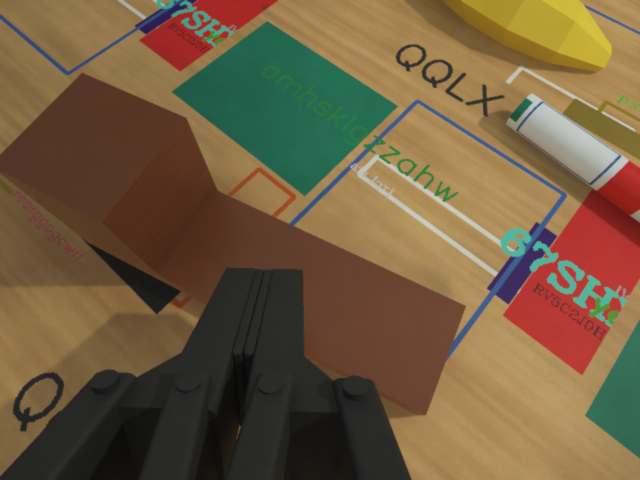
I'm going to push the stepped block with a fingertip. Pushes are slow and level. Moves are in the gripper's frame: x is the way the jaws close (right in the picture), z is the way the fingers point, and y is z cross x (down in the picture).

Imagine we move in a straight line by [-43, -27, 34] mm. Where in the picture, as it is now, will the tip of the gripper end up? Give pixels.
[148, 171]

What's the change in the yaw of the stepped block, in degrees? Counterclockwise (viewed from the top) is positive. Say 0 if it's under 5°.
0

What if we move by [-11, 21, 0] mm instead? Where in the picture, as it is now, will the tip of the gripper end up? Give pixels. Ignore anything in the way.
[234, 357]

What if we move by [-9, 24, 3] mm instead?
[243, 357]

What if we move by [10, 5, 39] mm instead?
[305, 252]

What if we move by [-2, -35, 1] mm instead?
[254, 188]
